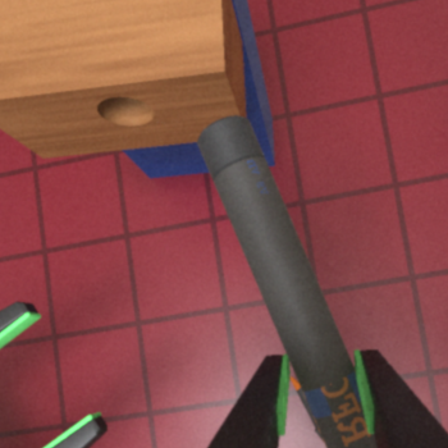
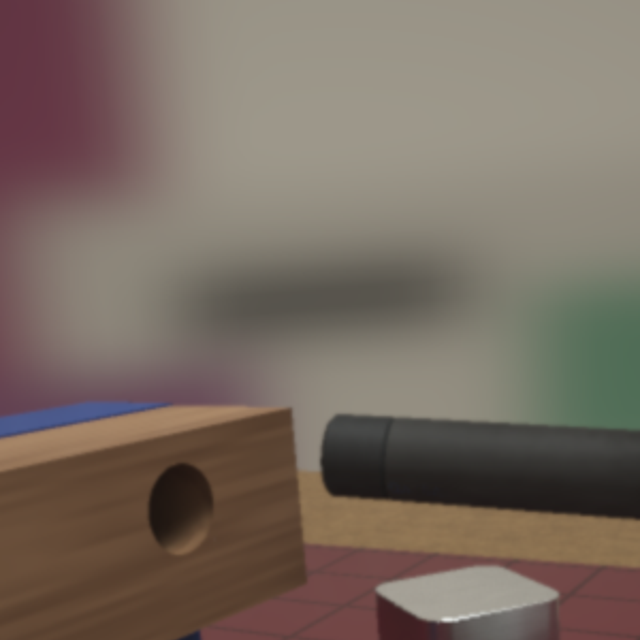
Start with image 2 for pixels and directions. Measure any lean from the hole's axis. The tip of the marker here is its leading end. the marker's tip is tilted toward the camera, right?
yes
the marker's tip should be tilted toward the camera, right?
no
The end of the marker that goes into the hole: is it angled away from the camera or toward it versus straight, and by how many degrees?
Toward the camera, 20°
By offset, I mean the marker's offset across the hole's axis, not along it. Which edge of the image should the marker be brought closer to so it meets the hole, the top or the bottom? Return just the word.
bottom
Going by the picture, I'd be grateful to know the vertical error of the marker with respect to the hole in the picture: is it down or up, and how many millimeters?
Up, 13.1 mm
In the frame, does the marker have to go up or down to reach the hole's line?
It has to go down in the frame.
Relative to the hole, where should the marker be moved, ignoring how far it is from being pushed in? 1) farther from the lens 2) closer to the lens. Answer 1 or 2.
2
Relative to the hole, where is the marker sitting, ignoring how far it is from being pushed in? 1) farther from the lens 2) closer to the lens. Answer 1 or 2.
1
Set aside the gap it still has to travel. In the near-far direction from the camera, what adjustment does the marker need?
Move it nearer the camera.
